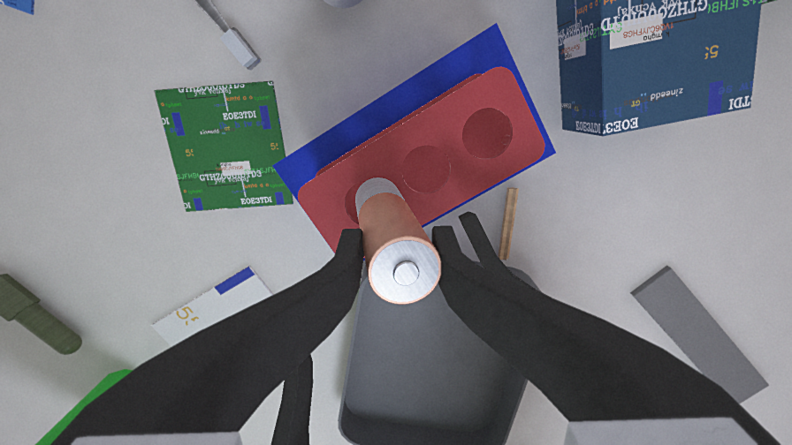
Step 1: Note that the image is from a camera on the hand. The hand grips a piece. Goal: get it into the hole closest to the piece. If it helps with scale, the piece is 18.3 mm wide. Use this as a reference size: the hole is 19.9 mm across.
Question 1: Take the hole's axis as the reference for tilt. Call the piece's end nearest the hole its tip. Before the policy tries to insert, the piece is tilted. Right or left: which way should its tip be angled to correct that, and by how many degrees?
Right, 8.2 degrees

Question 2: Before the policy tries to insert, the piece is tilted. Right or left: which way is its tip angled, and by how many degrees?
Left, 8.2 degrees

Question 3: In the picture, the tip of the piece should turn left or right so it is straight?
right

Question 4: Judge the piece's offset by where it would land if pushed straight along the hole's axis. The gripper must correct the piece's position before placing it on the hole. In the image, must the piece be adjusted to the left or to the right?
To the left

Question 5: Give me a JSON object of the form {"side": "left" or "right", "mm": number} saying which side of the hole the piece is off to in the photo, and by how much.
{"side": "right", "mm": 3.4}

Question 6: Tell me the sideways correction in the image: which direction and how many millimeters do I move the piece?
Left, 3.4 mm

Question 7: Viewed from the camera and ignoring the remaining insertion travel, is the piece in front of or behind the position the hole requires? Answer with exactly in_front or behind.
in_front
